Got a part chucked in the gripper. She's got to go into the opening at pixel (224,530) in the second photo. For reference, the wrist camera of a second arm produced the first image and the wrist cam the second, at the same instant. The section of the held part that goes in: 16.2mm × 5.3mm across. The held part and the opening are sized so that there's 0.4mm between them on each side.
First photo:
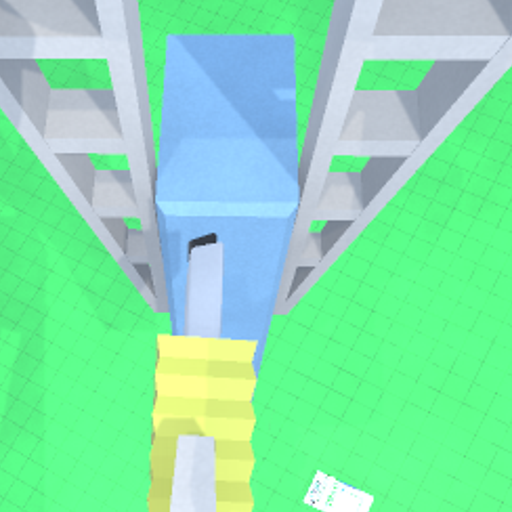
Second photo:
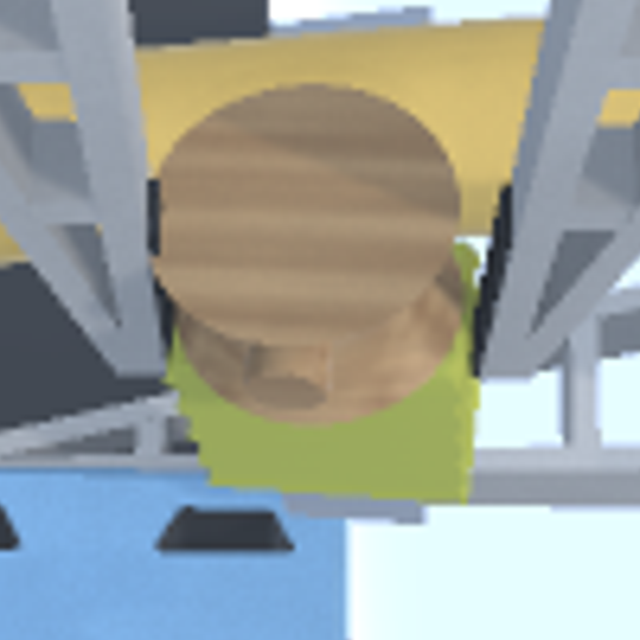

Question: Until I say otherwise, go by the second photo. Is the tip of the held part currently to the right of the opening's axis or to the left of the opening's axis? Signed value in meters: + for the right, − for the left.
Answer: +0.0158

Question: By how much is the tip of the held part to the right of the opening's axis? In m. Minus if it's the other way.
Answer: +0.0158

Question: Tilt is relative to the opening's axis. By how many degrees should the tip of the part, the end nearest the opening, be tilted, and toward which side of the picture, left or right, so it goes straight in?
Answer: 7.1° to the left

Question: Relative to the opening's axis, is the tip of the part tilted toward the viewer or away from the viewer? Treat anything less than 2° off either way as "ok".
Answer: ok

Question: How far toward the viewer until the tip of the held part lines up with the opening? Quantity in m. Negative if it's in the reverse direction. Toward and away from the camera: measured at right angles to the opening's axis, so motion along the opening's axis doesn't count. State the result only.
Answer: -0.0009
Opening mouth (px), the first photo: (202, 258)
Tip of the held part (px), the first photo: (203, 263)
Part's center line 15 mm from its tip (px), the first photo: (199, 344)
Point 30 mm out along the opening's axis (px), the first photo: (197, 391)
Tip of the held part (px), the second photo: (358, 500)
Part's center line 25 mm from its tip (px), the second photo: (338, 402)
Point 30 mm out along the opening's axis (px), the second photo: (214, 425)
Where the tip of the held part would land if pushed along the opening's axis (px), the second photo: (354, 538)
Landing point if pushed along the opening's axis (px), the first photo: (205, 207)

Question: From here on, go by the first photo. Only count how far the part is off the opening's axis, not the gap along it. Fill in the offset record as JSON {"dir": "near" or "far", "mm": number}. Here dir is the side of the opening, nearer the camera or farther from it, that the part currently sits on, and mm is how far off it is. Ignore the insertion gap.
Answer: {"dir": "near", "mm": 15.9}
